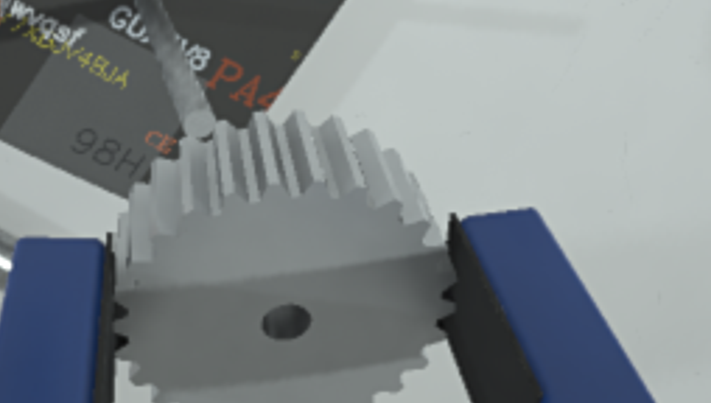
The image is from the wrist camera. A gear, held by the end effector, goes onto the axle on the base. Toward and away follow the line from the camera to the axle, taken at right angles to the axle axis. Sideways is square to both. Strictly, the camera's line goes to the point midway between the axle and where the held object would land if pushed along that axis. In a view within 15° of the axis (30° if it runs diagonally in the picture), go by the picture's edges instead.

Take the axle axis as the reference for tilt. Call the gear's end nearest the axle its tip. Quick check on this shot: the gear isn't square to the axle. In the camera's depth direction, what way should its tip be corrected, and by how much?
Toward the camera, 4°
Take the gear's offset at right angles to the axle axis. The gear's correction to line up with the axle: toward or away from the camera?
Away
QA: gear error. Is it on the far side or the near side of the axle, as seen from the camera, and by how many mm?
Near side, 4.0 mm
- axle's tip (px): x=199, y=124
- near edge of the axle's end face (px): x=194, y=111
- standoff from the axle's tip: 44.0 mm
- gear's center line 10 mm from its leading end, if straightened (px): x=292, y=285
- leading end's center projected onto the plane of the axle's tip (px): x=205, y=101
